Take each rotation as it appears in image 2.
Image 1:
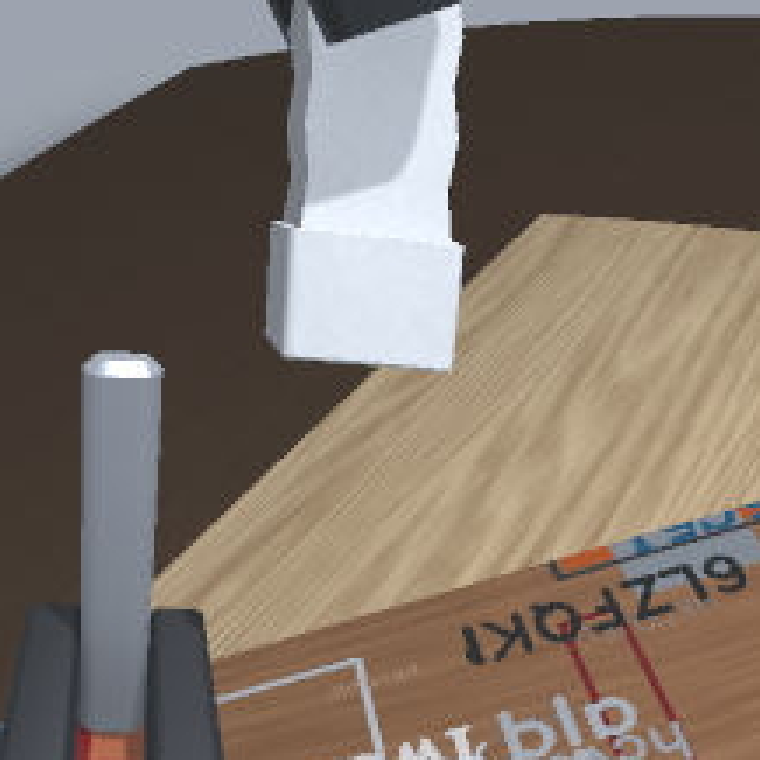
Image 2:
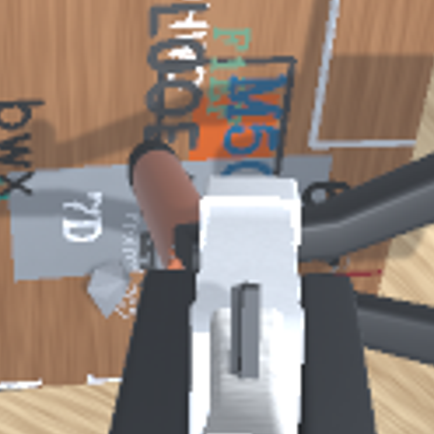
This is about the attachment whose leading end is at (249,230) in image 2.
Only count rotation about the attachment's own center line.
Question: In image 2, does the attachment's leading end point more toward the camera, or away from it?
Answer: away
